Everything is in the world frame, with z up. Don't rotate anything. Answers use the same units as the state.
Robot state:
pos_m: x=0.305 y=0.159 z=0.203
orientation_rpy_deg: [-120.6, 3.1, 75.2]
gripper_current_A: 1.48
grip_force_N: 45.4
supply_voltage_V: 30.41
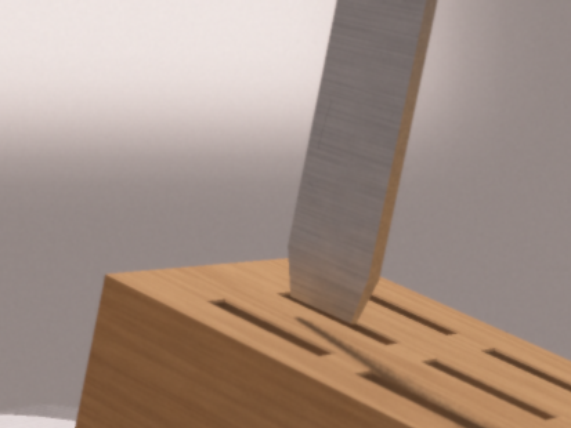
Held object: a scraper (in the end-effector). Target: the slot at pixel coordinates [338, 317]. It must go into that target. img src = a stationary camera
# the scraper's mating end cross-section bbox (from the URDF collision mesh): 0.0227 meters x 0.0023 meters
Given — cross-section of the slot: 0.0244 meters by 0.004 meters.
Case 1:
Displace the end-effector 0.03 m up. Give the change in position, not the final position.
x=0.000 y=0.000 z=0.030
